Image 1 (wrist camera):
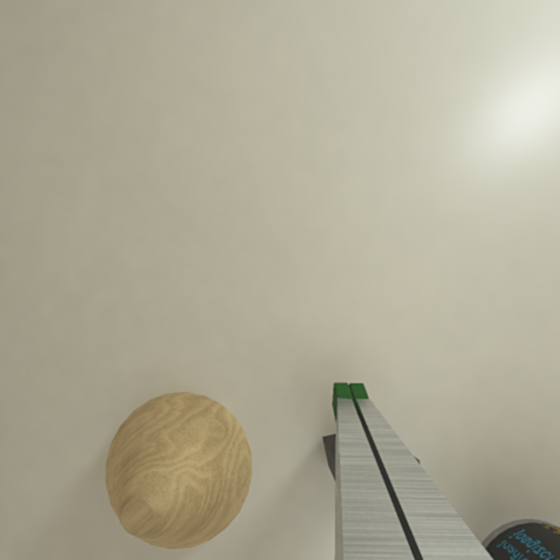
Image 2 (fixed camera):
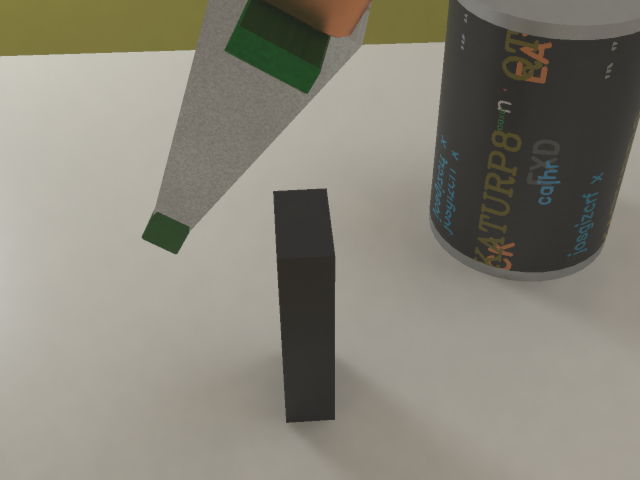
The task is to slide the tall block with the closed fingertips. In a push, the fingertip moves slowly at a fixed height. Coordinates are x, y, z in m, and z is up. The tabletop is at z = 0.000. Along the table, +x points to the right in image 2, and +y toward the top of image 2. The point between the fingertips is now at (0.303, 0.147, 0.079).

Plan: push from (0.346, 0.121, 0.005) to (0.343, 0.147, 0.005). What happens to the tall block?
It slides along with almost no turn.
